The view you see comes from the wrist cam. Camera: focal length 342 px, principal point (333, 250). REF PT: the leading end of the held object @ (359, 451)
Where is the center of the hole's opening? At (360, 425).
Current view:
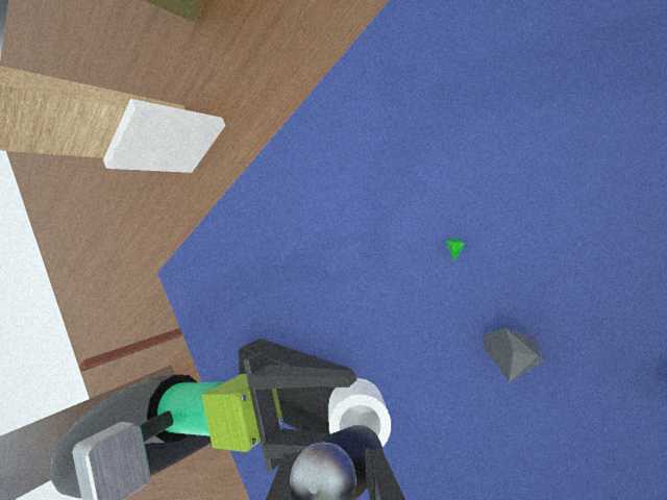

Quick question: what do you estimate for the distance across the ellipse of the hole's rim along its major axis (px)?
42
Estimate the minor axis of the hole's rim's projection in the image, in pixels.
42
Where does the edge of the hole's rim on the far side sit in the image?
(363, 446)
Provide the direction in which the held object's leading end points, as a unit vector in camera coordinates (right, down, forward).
[0.24, 0.39, 0.89]
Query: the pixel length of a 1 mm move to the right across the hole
1.6
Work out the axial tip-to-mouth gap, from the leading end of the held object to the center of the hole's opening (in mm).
30.3
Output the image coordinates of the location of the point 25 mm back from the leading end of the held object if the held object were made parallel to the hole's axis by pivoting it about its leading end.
(364, 481)
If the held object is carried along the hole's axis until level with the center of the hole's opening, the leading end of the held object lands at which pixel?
(355, 424)
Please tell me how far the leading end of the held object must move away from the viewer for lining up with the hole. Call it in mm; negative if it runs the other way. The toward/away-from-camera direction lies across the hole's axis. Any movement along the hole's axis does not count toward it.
1.8
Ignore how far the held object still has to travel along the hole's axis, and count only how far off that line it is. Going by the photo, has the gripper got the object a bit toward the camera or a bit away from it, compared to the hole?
A bit toward the camera, 1.8 mm.
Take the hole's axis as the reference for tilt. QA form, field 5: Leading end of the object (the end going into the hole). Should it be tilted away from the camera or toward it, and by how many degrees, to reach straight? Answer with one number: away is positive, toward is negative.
-25°
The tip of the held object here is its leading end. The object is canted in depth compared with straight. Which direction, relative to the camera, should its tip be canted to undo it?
Toward the camera
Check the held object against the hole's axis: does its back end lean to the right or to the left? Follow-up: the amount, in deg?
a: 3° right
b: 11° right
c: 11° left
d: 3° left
c
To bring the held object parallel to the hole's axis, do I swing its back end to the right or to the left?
right
